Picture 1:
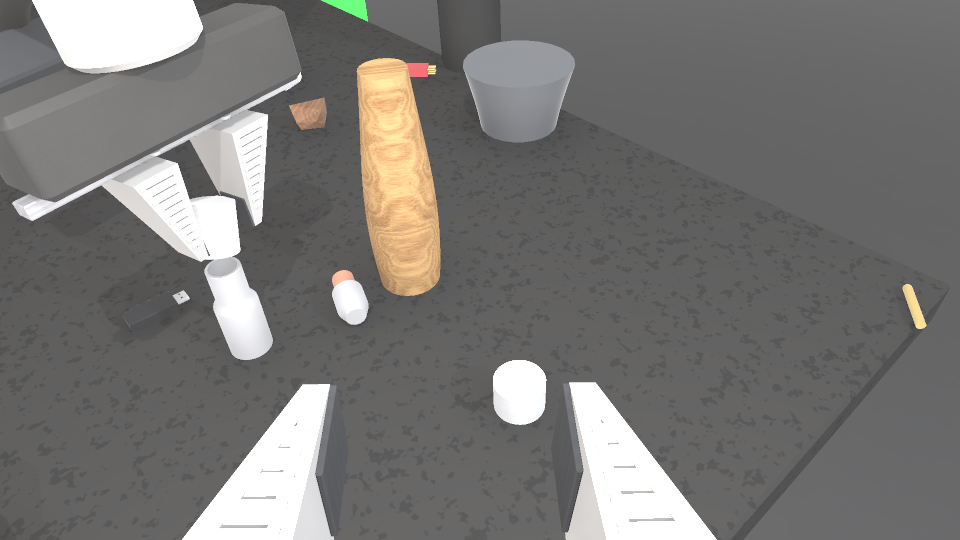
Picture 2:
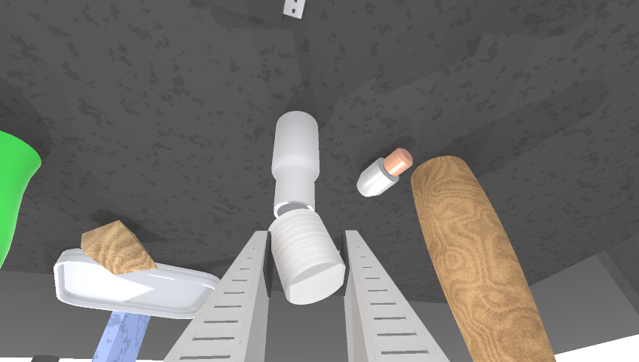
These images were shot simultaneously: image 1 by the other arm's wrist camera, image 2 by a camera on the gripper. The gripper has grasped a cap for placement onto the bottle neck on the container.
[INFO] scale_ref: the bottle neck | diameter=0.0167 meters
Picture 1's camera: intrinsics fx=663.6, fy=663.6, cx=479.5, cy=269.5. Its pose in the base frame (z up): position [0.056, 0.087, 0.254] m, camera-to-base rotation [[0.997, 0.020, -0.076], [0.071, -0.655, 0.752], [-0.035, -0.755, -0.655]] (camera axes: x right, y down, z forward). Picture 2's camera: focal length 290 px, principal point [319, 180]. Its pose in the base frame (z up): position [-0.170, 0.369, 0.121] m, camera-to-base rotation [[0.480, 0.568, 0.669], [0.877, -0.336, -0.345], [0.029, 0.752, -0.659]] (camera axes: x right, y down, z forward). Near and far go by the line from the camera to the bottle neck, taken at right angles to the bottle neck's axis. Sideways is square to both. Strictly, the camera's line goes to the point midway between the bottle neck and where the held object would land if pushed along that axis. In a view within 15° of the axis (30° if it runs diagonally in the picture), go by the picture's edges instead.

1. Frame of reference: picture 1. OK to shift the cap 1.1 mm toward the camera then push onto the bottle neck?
No. Swing the cap's rear end 13° left and 18° toward the camera, pivoting on its leading end. Then make that move, and guide it straight on.
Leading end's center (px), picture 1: [216, 252]
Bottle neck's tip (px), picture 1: [222, 267]
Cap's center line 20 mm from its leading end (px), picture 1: [211, 211]
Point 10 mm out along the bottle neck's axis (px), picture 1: [216, 250]
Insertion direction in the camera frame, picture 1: [0.03, 0.76, 0.65]
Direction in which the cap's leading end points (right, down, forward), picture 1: [-0.02, 0.94, 0.34]
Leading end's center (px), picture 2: [294, 229]
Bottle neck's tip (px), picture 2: [294, 213]
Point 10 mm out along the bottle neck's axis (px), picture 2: [293, 235]
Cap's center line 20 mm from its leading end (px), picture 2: [312, 272]
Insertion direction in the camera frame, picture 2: [-0.03, -0.75, 0.66]
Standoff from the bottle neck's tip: 8.1 mm
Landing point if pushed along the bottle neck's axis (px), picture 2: [295, 211]
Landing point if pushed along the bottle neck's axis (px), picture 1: [221, 265]
